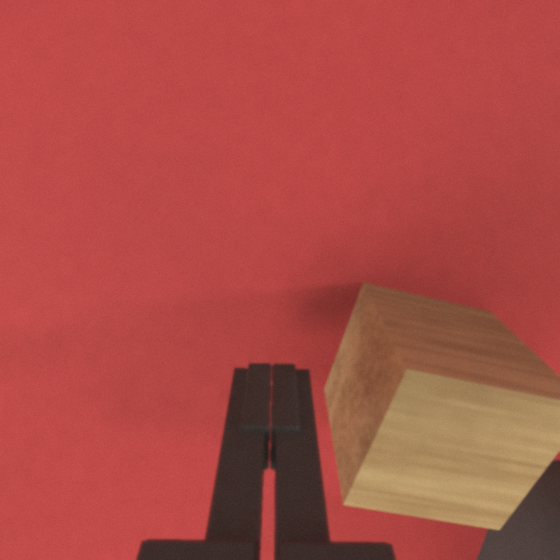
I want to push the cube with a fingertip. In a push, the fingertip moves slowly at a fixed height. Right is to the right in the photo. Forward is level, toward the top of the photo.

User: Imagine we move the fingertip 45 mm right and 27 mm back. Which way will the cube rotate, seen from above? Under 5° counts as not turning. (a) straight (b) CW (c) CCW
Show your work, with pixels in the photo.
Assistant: The push goes from [271, 382] to [399, 443].
In the photo, it goes mostly right.
The center of mass is at [425, 395]. Projected to the push's height, it's at [434, 413].
The push's line passes below the center of mass.
Pushing right, below the center of mass, turns it counterclockwise.
Answer: c
